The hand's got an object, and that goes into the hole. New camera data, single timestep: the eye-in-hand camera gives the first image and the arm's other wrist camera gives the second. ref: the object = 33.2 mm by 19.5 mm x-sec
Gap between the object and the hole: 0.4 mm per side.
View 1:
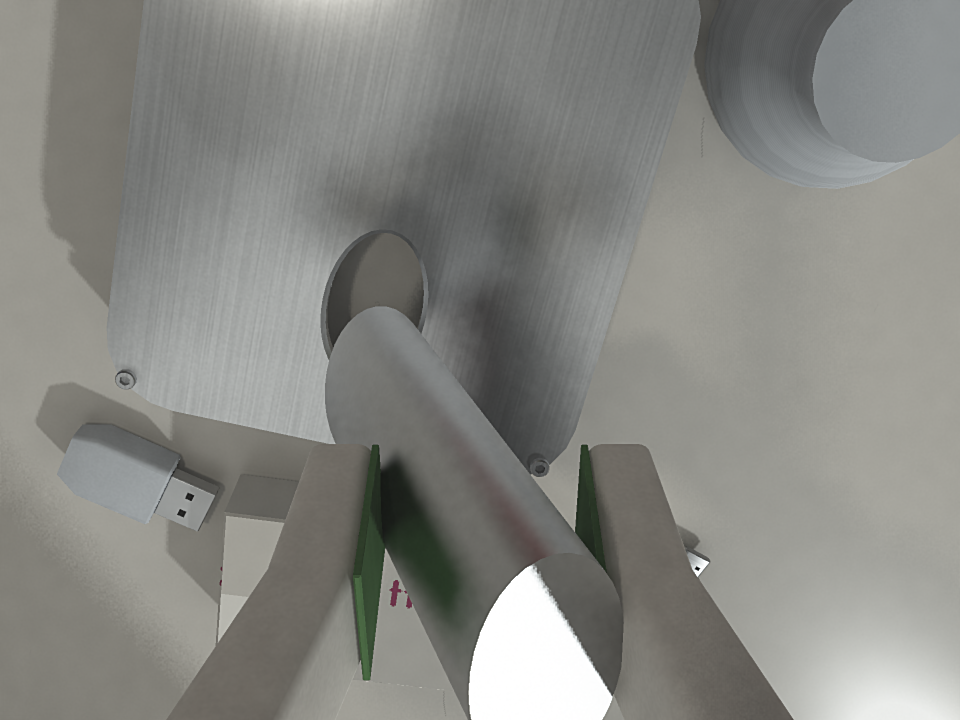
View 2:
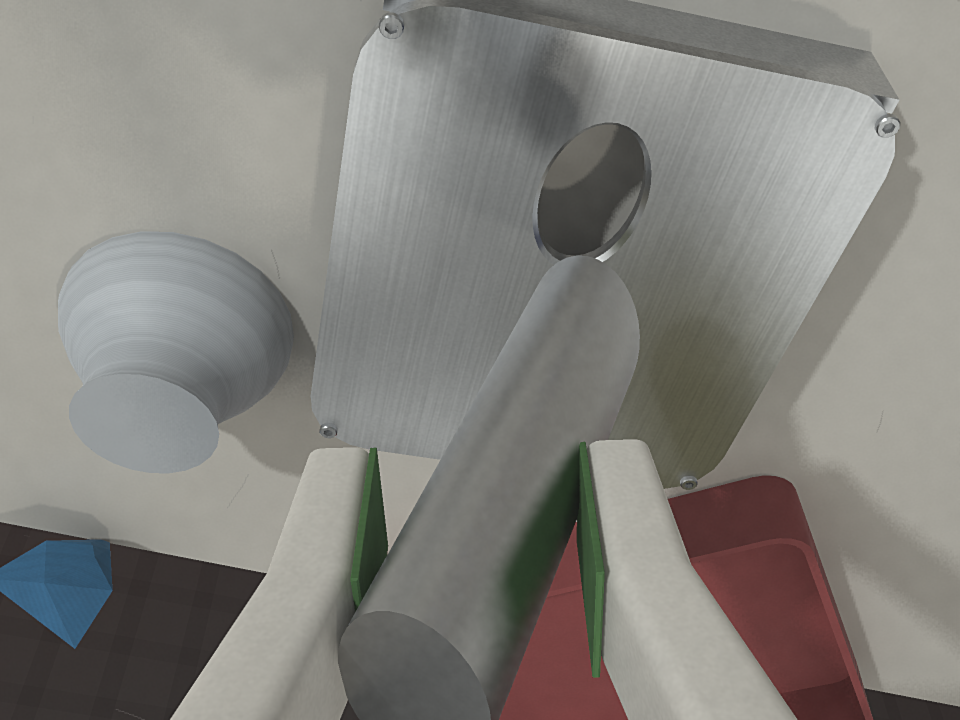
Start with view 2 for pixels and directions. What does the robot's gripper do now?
Swing the object's rear end 19° right and 7° away from the camera, pivoting on its tip. Roll it 14° clockwise, as seen from its rear end. Shift the object 4 mm right and 2 mm away from the camera. Then slide it straight in.
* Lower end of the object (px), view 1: (379, 393)
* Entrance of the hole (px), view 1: (374, 309)
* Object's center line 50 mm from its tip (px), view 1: (479, 557)
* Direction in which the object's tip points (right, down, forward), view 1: [-0.35, -0.41, 0.84]
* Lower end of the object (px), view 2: (582, 337)
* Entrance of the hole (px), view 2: (590, 200)
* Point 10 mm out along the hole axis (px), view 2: (594, 230)
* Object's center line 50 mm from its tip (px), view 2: (480, 557)
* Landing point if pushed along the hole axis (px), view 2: (569, 197)
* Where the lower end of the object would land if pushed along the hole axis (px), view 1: (394, 314)
